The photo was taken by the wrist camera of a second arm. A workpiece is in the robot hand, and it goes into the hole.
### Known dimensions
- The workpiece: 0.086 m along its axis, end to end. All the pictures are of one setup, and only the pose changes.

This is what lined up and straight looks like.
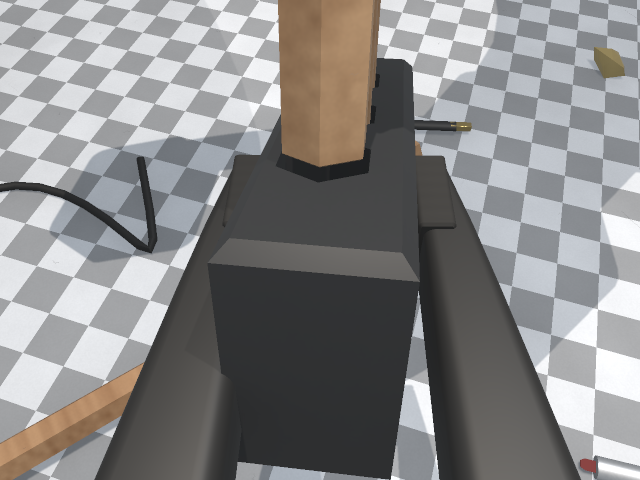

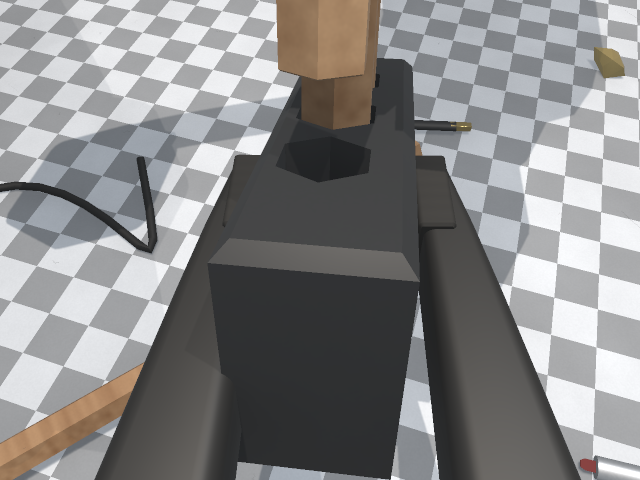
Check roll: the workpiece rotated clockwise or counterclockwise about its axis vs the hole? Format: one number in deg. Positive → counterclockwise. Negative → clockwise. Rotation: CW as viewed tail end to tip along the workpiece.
0
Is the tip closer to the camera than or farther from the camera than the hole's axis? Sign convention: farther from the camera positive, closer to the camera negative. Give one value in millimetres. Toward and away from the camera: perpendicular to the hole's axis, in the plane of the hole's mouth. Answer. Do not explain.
2.4
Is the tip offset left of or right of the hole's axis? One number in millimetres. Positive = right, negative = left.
-0.4
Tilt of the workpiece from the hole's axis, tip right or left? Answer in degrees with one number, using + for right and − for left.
0
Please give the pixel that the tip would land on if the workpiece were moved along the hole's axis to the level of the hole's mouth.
[322, 150]

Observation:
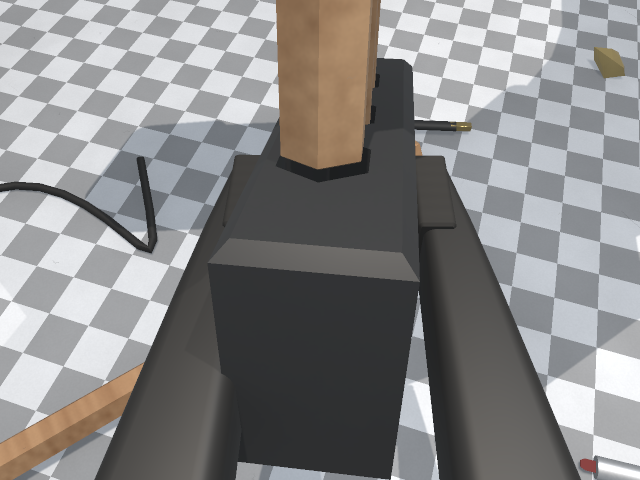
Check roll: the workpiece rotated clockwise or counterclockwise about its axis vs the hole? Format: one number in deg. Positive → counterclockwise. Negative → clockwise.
0
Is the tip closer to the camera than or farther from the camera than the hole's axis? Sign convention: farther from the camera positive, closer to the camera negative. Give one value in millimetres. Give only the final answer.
0.3
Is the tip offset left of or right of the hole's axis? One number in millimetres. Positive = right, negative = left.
-0.2
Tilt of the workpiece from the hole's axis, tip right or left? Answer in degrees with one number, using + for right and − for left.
0
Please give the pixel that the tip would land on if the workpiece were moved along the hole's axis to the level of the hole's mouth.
[323, 156]

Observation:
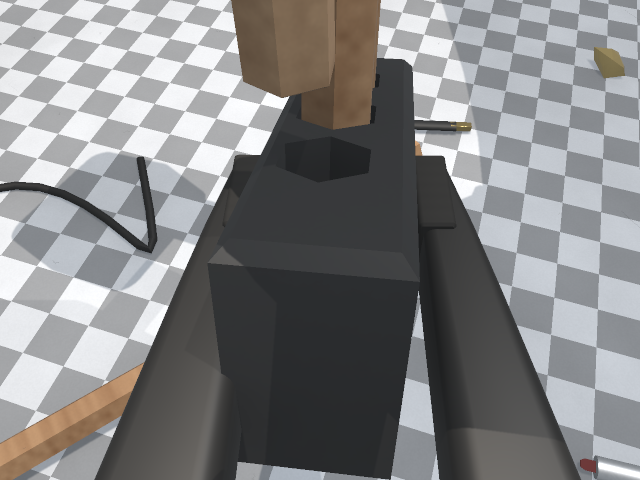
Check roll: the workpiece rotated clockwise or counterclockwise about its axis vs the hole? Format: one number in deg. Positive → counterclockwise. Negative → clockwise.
-1
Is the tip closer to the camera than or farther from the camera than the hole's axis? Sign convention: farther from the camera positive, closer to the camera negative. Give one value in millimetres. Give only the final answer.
0.8
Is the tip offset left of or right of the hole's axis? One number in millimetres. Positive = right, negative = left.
-5.3
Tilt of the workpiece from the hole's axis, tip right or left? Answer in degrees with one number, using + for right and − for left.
3
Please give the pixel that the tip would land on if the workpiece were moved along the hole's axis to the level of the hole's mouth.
[291, 155]

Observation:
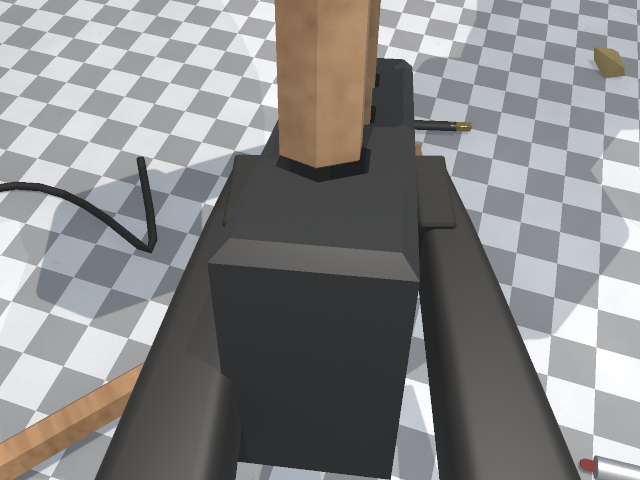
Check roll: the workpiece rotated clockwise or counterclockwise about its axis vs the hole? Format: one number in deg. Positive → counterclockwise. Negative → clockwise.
0
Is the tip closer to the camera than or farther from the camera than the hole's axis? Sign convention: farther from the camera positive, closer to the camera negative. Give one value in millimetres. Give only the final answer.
0.8
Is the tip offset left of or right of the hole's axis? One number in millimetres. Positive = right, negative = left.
-0.5
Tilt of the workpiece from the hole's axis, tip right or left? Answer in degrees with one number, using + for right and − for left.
0
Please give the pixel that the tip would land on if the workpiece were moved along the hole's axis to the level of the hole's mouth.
[322, 155]

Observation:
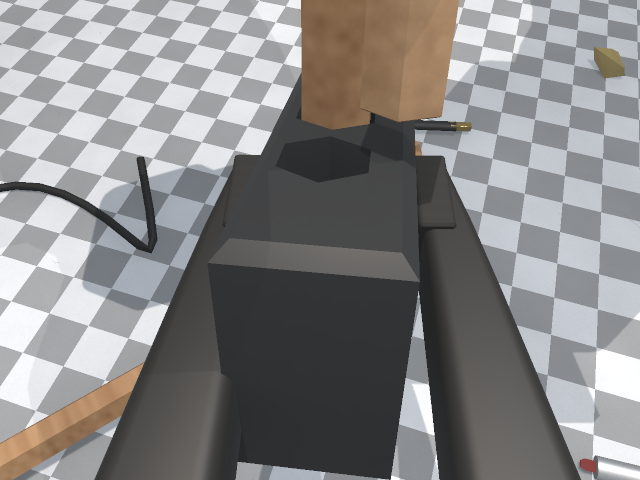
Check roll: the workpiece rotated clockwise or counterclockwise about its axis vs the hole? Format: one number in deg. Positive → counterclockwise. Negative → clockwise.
-5
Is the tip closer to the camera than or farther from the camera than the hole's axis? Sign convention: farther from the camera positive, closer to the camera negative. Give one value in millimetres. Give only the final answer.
4.5
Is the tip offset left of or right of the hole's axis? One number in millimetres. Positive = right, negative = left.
11.8
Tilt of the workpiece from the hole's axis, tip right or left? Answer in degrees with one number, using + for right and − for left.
0
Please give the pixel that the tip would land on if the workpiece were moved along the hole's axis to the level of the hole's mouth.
[398, 149]

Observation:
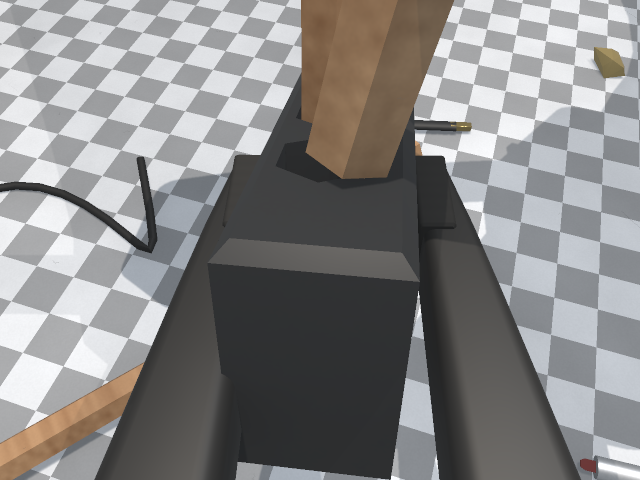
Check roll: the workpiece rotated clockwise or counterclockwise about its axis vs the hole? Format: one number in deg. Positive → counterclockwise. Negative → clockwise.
-3
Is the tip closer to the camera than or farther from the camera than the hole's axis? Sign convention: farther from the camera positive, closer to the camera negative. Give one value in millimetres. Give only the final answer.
-3.7
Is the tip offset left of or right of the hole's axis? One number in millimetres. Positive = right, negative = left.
3.8
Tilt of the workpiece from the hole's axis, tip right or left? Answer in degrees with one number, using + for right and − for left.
-12
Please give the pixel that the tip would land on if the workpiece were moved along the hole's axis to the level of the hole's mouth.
[348, 169]

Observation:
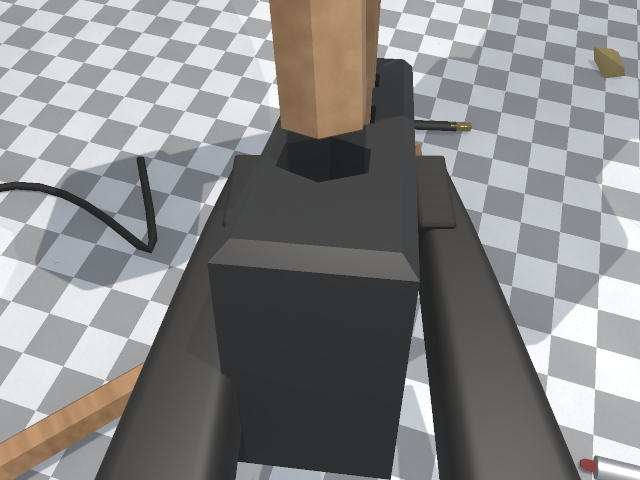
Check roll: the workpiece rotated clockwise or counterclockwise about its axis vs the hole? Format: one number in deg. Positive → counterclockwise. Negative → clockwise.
-1
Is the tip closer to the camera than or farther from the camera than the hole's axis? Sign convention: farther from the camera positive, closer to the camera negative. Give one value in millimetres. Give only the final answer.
1.8
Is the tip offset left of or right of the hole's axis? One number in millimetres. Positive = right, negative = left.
-0.1
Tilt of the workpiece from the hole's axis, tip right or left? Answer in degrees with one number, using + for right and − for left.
4
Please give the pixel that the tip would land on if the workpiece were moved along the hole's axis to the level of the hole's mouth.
[324, 152]
